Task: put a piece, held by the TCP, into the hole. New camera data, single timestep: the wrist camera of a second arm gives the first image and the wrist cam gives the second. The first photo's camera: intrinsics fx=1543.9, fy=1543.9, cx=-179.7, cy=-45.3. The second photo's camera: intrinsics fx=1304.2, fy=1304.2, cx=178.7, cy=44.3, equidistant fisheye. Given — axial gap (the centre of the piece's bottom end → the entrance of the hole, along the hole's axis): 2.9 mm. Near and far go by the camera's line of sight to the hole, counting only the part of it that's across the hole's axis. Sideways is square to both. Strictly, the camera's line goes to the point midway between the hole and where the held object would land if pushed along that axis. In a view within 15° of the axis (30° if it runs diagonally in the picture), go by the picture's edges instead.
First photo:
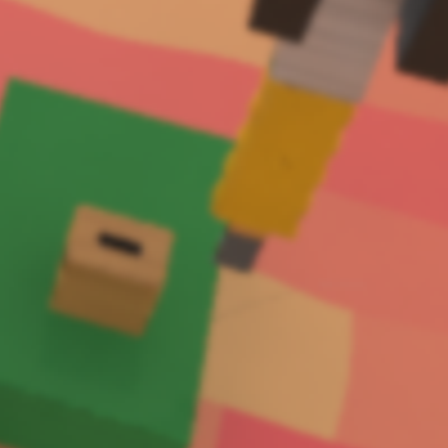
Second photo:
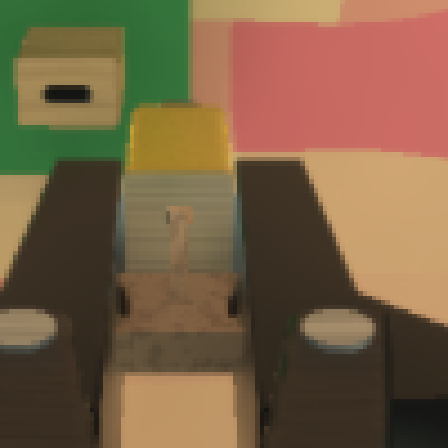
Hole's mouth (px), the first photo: (120, 244)
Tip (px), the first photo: (231, 266)
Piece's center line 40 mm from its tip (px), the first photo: (332, 38)
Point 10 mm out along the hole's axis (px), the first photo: (135, 200)
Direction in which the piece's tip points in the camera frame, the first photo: [-0.12, 0.77, 0.62]
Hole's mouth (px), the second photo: (67, 94)
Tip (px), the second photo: (179, 107)
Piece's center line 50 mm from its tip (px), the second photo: (179, 257)
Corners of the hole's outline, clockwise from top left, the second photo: (44, 86), (89, 86), (90, 102), (45, 101)
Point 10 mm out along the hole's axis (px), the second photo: (59, 126)
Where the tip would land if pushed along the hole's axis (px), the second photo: (179, 98)
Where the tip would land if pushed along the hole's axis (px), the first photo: (225, 278)
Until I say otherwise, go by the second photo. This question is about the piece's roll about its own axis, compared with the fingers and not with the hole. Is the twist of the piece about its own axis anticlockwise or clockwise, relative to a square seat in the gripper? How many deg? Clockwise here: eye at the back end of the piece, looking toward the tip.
Hard to tell from this view: somewhere between 23 degrees clockwise and 6 degrees anticlockwise. I'd look again from closer, or from another side.
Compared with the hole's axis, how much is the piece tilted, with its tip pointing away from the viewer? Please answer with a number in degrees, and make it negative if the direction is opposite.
8
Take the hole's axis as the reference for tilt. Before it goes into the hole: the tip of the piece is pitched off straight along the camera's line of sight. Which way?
Away from the lens
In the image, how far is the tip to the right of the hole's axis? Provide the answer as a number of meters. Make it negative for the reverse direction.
0.014
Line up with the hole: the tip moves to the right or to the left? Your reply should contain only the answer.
Left
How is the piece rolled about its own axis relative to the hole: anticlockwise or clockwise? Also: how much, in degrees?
Unclear from this view: somewhere between 23 degrees clockwise and 5 degrees anticlockwise. A closer look or another angle would help.
